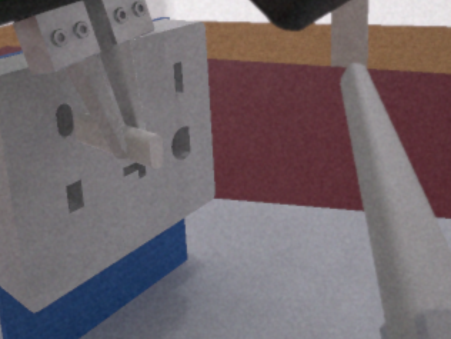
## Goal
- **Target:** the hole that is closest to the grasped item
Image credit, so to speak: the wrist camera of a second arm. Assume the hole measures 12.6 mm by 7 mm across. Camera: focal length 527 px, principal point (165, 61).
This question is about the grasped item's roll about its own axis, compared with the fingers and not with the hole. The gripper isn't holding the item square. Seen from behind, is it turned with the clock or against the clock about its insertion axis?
It's turned with the clock.
